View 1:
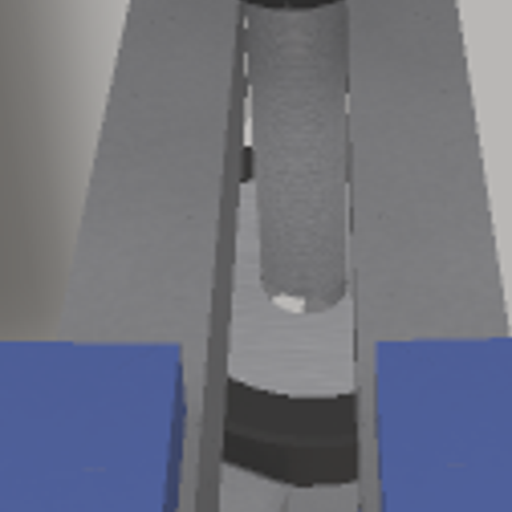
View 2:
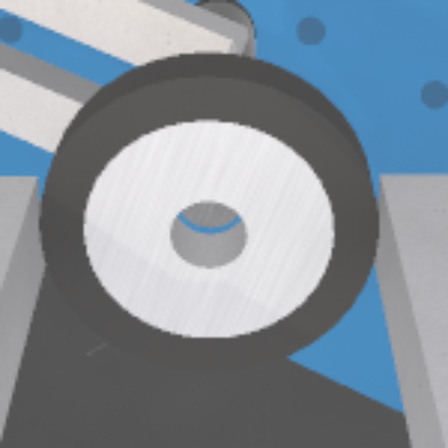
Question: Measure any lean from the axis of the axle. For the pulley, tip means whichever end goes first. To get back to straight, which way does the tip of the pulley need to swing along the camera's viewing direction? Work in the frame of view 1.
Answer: Away from the camera

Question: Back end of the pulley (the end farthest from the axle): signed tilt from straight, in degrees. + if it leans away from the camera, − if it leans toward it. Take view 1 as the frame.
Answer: 2.0°

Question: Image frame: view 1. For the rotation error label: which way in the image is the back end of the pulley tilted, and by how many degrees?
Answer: Left, 6.0°
